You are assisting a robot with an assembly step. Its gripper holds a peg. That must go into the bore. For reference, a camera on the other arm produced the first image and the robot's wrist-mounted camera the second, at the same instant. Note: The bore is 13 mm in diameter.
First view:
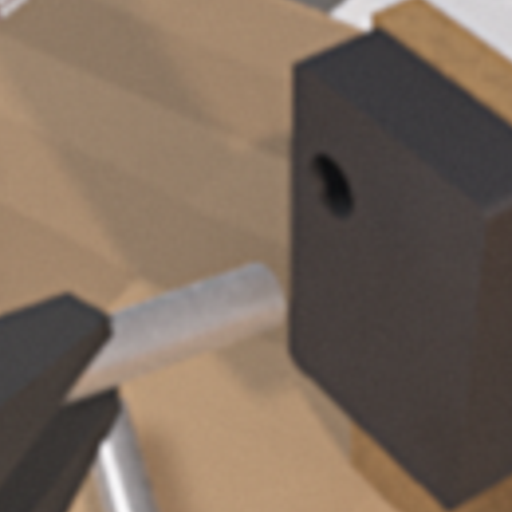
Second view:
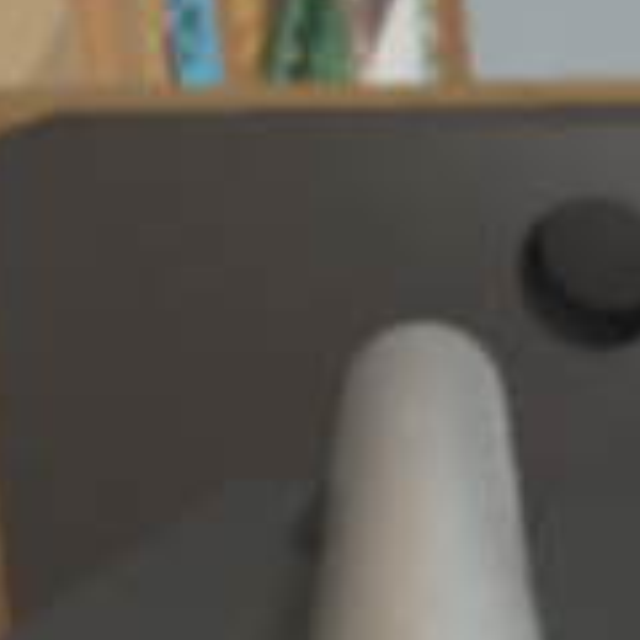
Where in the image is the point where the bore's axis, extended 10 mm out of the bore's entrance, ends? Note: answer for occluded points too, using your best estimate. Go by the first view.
[286, 208]

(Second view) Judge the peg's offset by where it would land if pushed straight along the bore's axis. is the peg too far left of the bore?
yes

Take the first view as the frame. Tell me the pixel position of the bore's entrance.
[331, 186]

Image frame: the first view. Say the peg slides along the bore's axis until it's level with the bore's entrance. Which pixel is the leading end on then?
[349, 252]

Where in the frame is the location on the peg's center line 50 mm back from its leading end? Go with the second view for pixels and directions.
[424, 611]

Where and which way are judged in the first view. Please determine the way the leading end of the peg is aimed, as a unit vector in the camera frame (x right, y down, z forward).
[0.81, -0.24, 0.53]

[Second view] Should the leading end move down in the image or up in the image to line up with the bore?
Up

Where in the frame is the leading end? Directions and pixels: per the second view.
[423, 400]

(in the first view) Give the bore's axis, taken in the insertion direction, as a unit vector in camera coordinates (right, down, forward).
[0.82, -0.37, 0.43]

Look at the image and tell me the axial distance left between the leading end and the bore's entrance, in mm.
19.0 mm

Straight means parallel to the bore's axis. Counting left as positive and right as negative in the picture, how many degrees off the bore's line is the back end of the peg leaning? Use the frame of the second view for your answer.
-9°

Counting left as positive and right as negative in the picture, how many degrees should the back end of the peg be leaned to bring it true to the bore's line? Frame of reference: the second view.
9°

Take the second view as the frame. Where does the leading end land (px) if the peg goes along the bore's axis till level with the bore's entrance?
[460, 346]

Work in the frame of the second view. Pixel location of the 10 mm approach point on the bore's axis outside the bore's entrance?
[584, 297]

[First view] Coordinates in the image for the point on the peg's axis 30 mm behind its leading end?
[121, 346]

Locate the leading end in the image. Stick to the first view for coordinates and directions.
[264, 295]

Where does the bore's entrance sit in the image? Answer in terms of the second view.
[596, 274]
